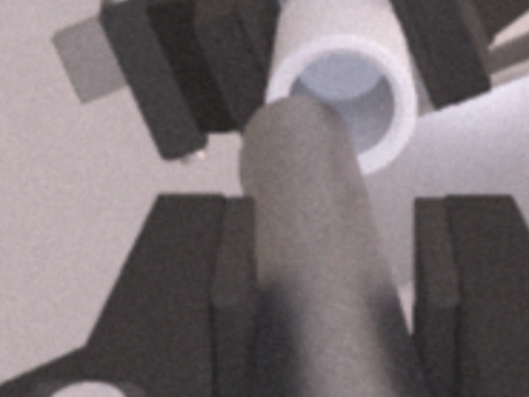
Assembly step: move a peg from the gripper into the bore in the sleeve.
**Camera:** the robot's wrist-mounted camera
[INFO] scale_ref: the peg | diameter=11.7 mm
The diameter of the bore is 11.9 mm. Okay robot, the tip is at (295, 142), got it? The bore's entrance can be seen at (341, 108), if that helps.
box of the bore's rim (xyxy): [286, 56, 395, 160]
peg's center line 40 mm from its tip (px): (334, 351)
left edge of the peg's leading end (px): (253, 142)
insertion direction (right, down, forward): [0.03, -0.16, 0.99]
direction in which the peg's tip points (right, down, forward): [-0.07, -0.20, 0.98]
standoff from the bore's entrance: 4 mm
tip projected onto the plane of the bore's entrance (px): (296, 130)
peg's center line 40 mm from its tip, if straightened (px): (279, 334)

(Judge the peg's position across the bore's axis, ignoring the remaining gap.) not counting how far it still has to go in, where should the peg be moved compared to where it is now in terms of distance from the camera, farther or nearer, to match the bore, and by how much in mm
nearer, 3 mm

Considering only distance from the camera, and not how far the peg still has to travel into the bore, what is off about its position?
It is too far from the camera

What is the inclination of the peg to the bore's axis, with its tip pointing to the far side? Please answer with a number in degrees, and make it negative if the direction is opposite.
-2
